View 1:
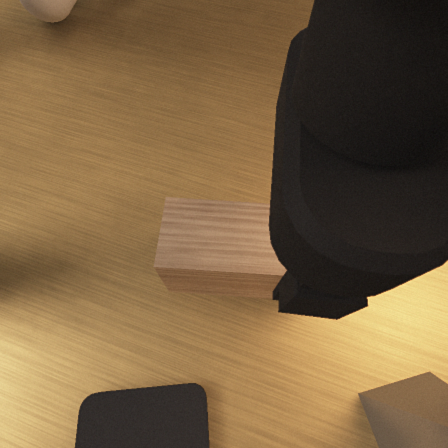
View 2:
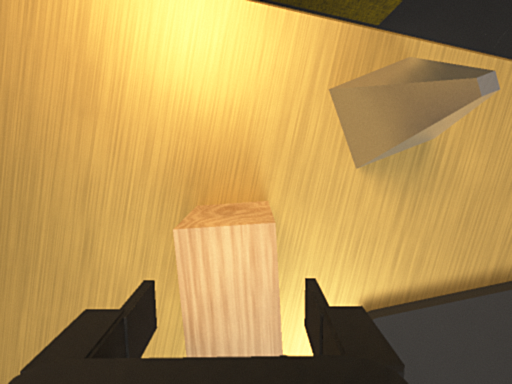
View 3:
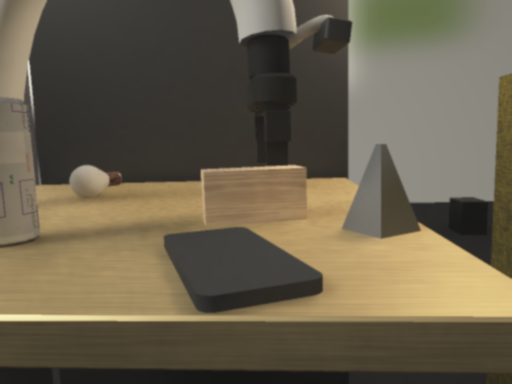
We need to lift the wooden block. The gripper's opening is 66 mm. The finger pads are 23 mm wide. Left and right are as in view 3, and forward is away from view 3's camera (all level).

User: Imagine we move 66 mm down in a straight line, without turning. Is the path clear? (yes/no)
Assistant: no
